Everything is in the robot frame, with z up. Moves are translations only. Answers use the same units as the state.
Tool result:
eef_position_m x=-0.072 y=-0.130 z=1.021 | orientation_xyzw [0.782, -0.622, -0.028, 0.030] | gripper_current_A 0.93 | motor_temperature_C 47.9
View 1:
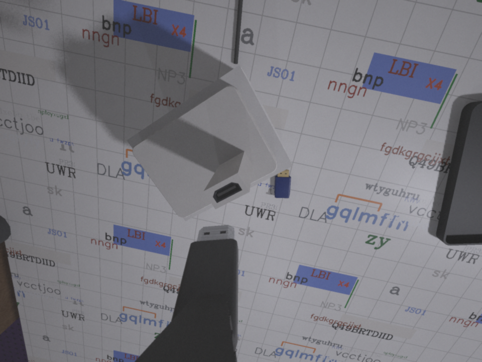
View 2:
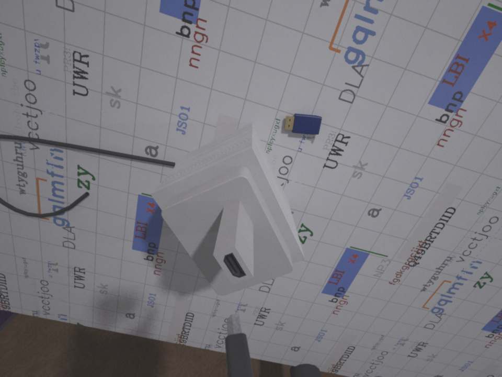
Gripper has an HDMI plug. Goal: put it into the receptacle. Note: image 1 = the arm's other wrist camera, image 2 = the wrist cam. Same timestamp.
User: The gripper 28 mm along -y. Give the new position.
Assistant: x=-0.072 y=-0.158 z=1.021
